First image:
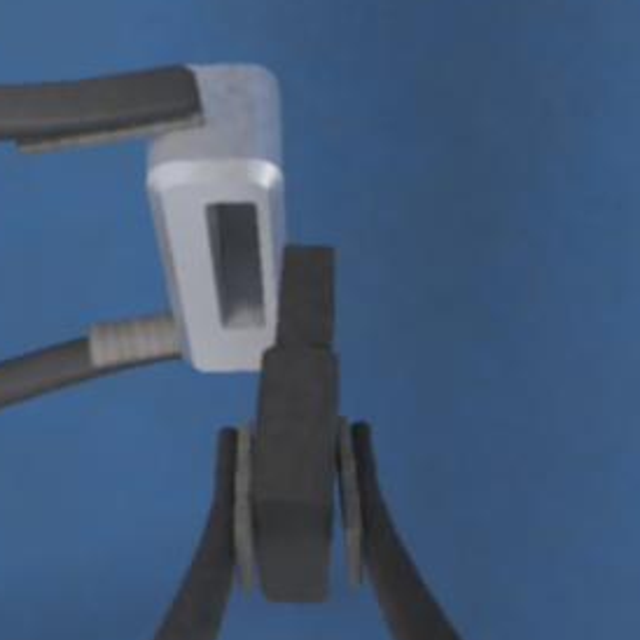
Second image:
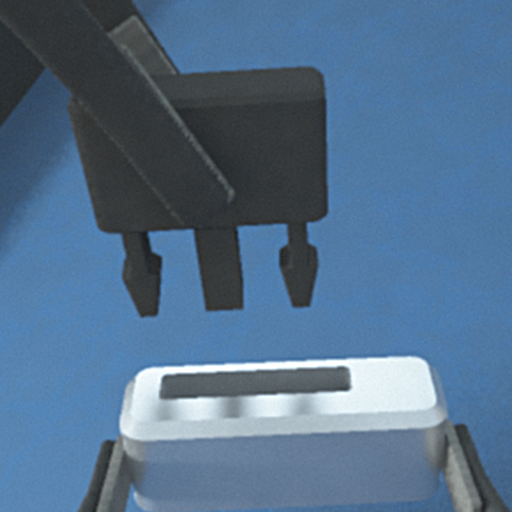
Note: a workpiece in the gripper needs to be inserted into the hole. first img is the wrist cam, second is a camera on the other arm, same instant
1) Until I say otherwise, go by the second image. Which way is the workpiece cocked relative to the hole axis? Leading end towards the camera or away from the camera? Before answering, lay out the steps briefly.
If it were straight, the workpiece would be seen about 58° from end-on
It's seen about 52° from end-on
Its tail end leans 58 - 52 = 6° towards the camera, so its leading end points away from the camera
=> away

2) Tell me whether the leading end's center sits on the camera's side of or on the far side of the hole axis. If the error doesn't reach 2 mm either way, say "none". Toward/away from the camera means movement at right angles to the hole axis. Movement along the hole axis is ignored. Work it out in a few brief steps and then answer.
The second image: leading end at x=225, y=299, hole at x=255, y=382
The first image: leading end at x=310, y=308, hole at x=237, y=270
Let g be the gap along the axis, d the offset away from the second image's camera, and s the offset to the right in the second image
s ≈ -4.6 mm
In the second image it looks 16.6 mm out along the axis: 0.79 g + 0.61 d + 0.01 s = 16.6
In the first image it looks 11.6 mm across the axis (right is positive): 0.99 d + 0.11 s = 11.6
Solving: g = 11.6 mm, d = 12.2 mm
=> far side

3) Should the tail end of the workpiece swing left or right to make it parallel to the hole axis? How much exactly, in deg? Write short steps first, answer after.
Leading end at x=225, y=299
30 mm back along its center line: x=206, y=161
If it were straight, that would be at x=211, y=152
The difference has a component of 5.2 px left
At about 5.84 px/mm, that's 5.2 / 5.84 = 0.9 mm
Its tail end leans asin(0.9 / 30) = 2° that way, so its leading end points right
=> 2° right

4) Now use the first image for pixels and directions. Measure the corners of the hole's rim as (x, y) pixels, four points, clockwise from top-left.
x=203, y=203, x=256, y=201, x=266, y=327, x=221, y=329

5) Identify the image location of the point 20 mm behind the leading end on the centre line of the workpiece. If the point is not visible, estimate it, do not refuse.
x=302, y=415

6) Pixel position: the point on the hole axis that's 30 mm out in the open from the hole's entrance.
x=240, y=426

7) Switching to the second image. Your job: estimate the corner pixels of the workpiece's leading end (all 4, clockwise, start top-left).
x=142, y=291, x=308, y=281, x=310, y=307, x=139, y=317

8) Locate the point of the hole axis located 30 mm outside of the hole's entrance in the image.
x=246, y=244

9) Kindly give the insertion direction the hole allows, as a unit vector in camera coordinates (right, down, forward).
[0.02, 0.76, 0.65]

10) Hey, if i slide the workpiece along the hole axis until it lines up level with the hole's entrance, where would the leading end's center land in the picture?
x=229, y=347

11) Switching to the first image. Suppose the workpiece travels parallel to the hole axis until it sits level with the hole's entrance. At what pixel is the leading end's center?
x=307, y=249

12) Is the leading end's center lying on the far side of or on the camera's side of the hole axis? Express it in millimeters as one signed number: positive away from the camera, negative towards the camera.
-5.5

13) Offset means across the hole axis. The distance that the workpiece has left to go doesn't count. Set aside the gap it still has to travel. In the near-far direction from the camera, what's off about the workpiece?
It's too near the camera.

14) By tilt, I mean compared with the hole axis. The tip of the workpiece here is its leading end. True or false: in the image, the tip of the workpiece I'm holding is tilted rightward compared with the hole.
True
